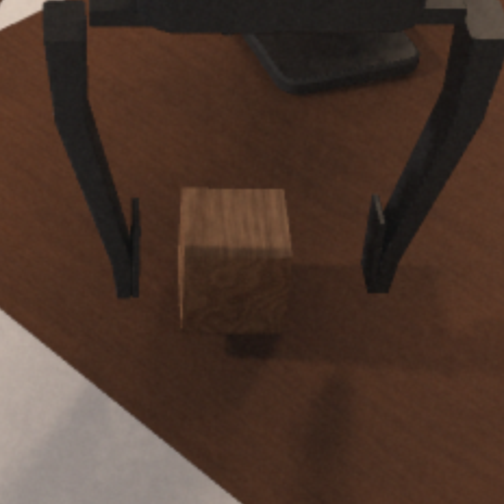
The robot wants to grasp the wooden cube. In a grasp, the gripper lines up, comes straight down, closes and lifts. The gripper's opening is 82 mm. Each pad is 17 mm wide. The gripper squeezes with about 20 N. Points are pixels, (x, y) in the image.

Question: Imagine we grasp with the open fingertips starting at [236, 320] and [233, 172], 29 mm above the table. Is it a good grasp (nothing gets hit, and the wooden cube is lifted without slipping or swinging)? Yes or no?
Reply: Yes
